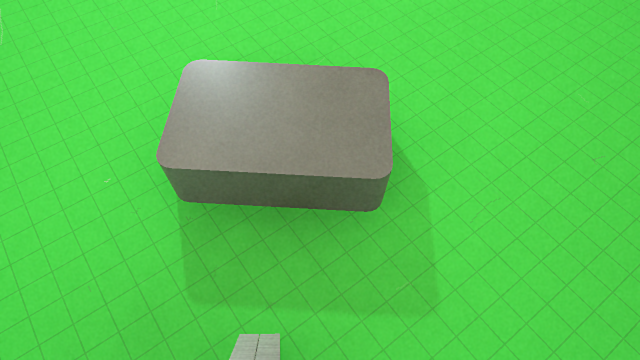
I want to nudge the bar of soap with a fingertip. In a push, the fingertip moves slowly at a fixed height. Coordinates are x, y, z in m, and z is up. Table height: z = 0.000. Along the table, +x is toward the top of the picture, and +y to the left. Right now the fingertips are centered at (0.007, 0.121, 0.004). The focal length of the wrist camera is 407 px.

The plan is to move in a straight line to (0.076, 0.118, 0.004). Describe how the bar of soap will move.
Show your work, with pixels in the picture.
The push goes from (260, 352) to (281, 161).
In the picture, it goes mostly up.
The center of mass is at (282, 133). Projected to the push's height, it's at (283, 144).
The push's line passes through the center of mass.
Pushing up, through the center of mass, slides it with almost no turn.
Answer: It slides along with almost no turn.
